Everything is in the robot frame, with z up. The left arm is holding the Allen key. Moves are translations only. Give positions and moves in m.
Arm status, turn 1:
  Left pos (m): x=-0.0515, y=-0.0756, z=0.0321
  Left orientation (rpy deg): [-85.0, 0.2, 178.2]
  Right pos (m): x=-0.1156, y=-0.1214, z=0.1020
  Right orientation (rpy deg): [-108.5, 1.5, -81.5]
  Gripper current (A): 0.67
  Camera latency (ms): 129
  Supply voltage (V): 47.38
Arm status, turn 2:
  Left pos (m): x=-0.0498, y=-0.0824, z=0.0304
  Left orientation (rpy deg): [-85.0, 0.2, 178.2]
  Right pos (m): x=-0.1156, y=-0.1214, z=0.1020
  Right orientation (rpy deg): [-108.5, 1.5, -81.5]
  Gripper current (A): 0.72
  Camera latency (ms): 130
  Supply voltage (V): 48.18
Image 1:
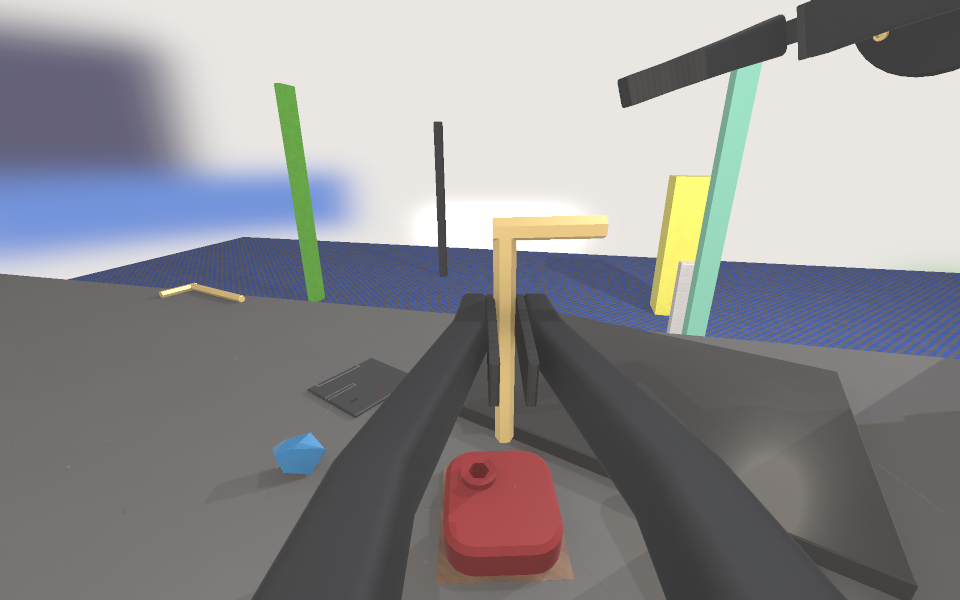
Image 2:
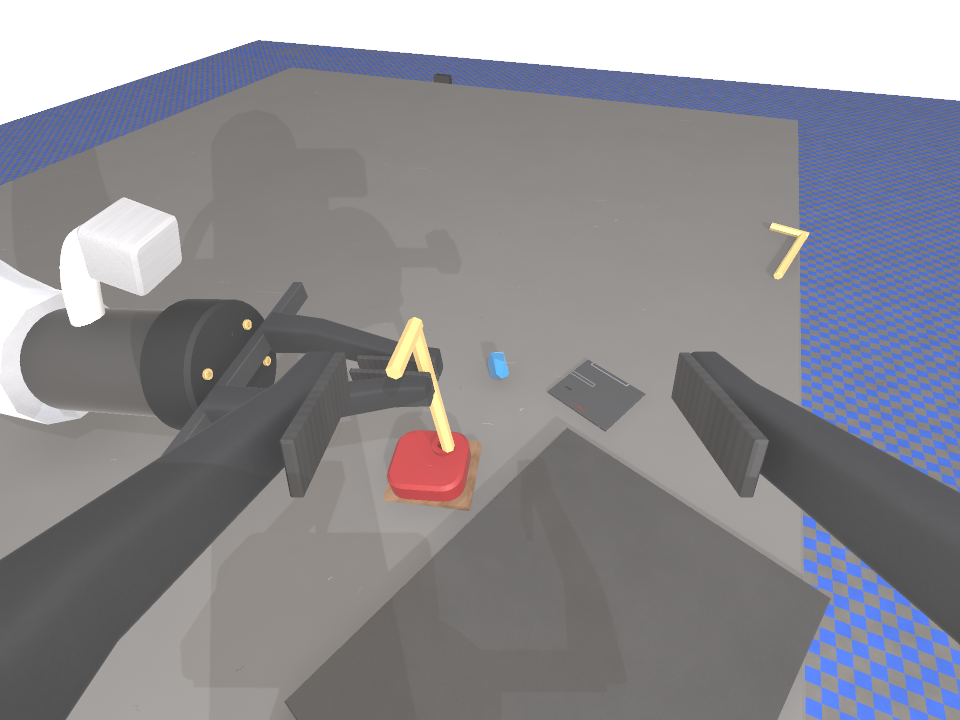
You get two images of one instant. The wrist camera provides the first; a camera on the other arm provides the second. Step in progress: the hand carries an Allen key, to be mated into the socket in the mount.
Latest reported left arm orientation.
[-85.0, 0.2, 178.2]

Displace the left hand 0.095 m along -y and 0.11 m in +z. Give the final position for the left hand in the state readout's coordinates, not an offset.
x=-0.0498, y=-0.1774, z=0.1404
